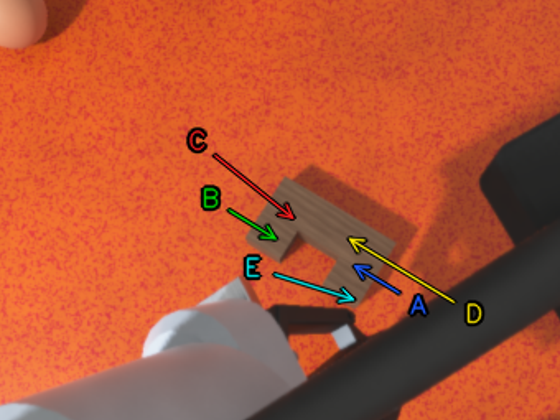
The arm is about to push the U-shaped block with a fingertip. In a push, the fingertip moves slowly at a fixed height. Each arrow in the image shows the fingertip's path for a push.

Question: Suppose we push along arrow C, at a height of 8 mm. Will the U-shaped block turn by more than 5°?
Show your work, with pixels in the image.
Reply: The push goes from [214, 155] to [292, 217].
In the image, it goes mostly right.
The center of mass is at [322, 240].
The push's line passes through the center of mass.
Pushing right, through the center of mass, slides it with almost no turn.
Answer: No.
